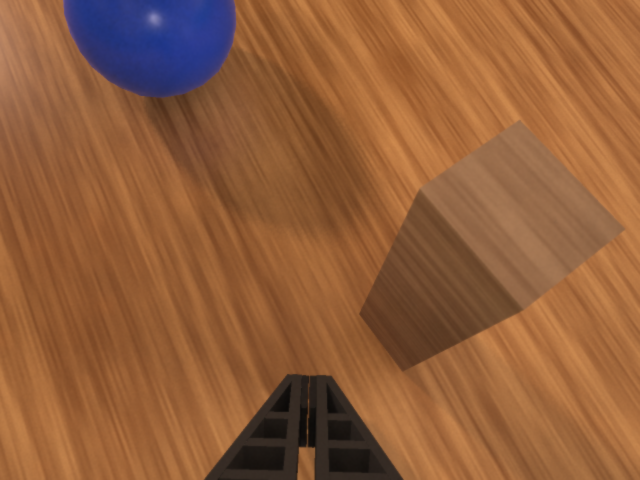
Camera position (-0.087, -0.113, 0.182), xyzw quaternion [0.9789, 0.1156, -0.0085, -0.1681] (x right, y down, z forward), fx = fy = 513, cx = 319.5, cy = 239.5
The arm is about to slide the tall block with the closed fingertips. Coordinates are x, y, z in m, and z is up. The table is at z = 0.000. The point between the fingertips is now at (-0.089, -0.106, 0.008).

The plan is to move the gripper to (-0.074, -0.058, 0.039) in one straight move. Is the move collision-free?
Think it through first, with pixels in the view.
Path of the gripper's tip: (308, 394) to (393, 239)
Height above the table: 0.008 m to 0.039 m
After 0.029 m, a finger hits the tall block at (372, 300).
Answer: No

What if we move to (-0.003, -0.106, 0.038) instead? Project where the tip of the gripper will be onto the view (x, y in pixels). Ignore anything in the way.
(626, 467)

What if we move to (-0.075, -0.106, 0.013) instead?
(350, 403)
